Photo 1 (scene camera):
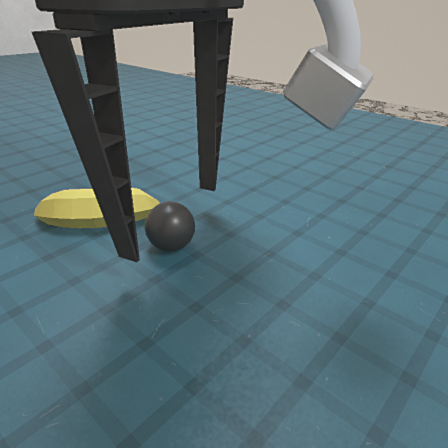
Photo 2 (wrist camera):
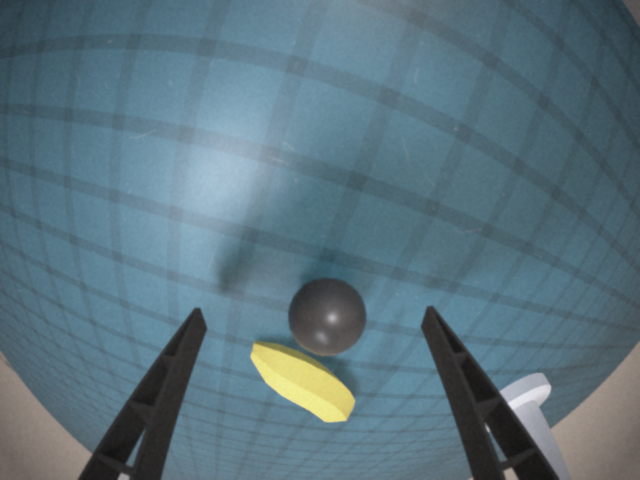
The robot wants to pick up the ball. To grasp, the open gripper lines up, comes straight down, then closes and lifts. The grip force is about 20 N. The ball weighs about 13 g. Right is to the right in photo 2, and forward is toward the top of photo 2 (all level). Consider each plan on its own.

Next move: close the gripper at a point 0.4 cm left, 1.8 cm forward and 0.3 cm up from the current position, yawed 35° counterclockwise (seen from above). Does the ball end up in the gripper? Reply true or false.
false

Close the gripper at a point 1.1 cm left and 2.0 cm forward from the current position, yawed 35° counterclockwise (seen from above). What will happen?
The fingers miss it, and close on air.

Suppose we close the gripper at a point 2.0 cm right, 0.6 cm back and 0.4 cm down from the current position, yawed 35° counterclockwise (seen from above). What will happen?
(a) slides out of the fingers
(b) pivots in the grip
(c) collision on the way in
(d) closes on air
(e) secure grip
c

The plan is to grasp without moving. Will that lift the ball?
Yes

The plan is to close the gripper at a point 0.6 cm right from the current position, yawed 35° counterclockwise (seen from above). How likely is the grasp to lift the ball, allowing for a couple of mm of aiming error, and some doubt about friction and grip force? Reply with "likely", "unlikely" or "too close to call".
likely
